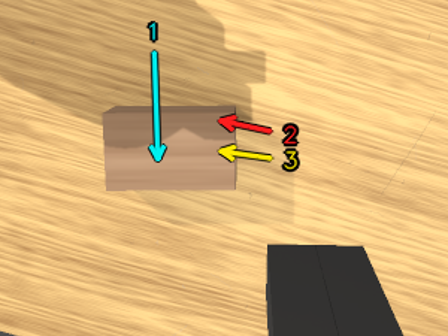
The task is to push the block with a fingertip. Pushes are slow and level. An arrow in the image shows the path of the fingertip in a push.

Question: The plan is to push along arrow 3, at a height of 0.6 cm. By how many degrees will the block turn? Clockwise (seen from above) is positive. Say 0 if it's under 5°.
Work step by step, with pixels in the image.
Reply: The push goes from [270, 158] to [221, 151].
In the image, it goes mostly left.
The center of mass is at [173, 146].
The push's line passes through the center of mass.
Pushing left, through the center of mass, slides it with almost no turn.
Answer: 0
